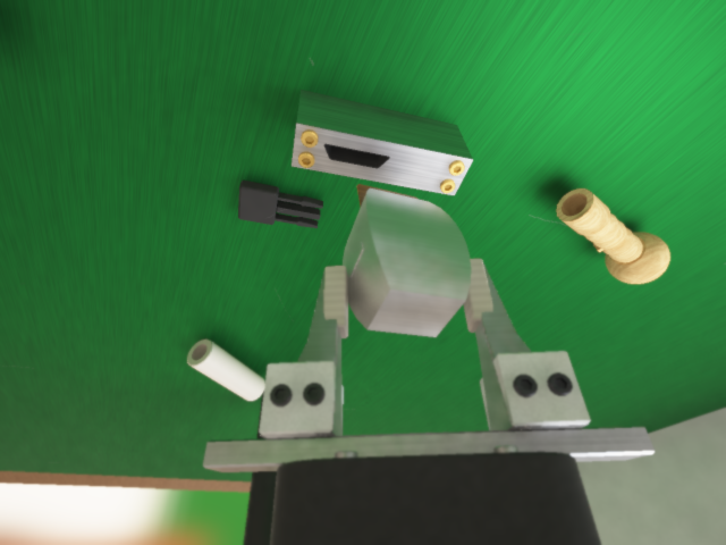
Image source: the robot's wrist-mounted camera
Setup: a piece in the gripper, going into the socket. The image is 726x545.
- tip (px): [385, 196]
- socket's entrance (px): [356, 157]
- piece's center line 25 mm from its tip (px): [396, 237]
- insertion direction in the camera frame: [-0.05, -0.75, 0.66]
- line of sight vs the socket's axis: 31°
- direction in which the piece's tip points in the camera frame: [-0.10, -0.73, 0.68]
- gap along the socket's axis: 12.0 mm
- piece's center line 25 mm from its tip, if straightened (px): [392, 239]
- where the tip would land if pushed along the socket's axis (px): [383, 179]

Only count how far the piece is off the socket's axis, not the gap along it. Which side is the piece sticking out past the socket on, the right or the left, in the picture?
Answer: right

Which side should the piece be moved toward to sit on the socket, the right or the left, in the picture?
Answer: left

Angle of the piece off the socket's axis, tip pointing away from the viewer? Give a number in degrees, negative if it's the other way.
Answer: 2

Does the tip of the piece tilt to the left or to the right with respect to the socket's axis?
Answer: left

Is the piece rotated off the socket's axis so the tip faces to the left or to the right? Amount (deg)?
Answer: 3° left

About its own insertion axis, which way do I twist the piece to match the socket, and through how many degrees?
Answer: Counterclockwise, through 5 degrees.

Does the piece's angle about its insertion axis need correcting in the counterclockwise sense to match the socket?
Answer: Yes.

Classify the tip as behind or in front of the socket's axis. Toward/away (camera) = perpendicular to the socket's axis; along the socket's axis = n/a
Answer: behind

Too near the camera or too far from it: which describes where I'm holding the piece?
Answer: Too far from it.
